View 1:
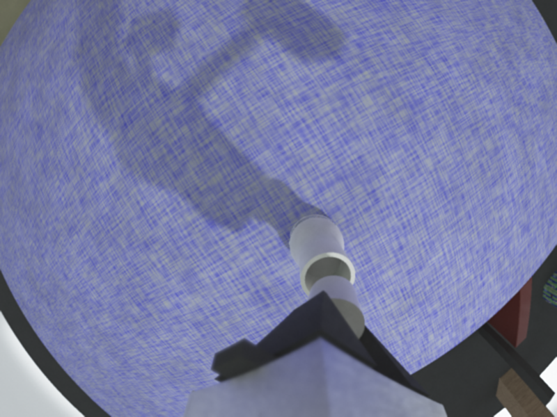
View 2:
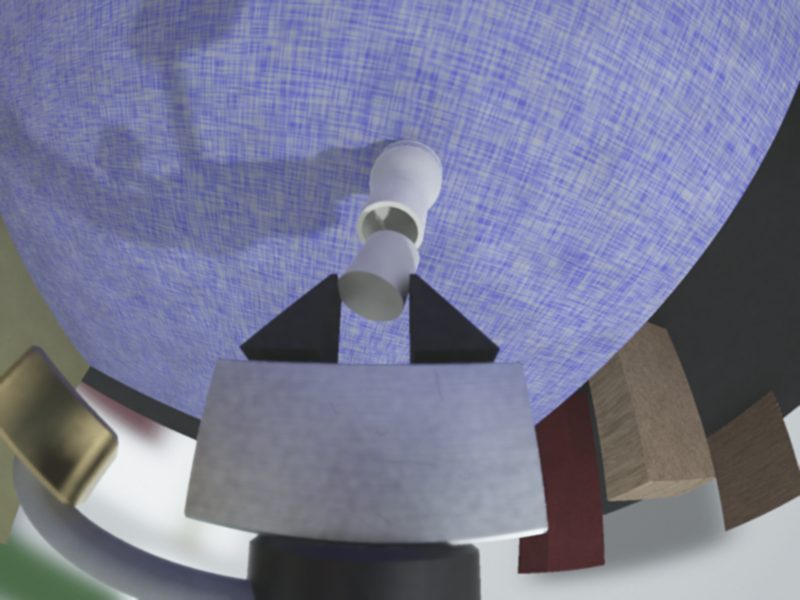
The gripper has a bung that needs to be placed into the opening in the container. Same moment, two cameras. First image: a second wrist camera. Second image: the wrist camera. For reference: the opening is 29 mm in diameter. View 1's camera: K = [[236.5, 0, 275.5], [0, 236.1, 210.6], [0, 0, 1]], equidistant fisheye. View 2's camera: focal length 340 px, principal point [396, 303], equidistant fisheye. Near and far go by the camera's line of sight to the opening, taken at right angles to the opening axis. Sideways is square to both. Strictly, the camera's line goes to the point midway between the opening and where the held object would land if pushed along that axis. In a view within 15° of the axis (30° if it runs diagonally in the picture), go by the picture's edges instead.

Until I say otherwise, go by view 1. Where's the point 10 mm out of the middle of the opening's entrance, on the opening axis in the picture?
[330, 286]
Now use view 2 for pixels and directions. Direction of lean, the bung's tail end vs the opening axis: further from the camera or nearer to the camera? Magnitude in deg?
Further, 7°
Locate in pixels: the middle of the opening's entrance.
[389, 231]
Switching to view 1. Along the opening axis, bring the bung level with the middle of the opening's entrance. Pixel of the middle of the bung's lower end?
[328, 284]
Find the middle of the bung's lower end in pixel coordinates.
[332, 297]
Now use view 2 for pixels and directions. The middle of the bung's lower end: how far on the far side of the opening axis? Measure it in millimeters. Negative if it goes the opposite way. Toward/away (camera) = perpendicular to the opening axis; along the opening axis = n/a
+2
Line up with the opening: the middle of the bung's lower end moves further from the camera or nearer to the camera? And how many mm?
Nearer, 2 mm
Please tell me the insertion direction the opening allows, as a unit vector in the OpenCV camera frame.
[0.15, -0.69, 0.71]
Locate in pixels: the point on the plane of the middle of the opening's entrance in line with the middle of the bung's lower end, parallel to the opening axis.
[396, 236]
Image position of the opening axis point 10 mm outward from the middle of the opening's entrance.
[386, 242]
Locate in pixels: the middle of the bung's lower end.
[392, 253]
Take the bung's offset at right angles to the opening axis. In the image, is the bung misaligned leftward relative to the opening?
No
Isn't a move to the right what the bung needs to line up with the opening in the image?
No
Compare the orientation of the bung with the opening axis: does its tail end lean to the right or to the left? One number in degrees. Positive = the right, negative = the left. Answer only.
-8
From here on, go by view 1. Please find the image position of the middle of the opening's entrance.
[328, 278]
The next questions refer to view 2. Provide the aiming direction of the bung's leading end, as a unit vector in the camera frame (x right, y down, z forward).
[0.31, -0.72, 0.62]
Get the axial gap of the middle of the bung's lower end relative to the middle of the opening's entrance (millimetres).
15 mm
